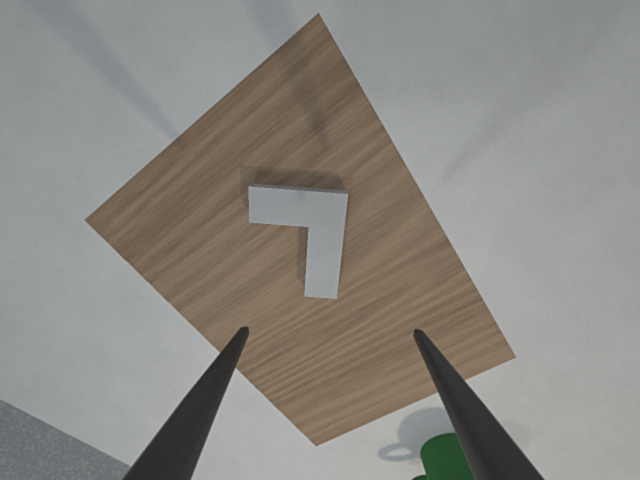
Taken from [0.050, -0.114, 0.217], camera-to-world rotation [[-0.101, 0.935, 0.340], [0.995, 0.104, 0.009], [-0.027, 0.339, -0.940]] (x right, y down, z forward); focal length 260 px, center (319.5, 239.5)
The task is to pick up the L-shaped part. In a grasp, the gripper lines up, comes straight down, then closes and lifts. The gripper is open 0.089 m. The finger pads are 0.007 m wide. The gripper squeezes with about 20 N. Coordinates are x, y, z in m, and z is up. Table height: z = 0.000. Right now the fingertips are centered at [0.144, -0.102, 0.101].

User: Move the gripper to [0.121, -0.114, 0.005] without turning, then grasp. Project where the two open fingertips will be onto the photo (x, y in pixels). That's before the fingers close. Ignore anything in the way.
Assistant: [267, 232] and [370, 233]

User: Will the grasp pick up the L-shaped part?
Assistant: Yes.
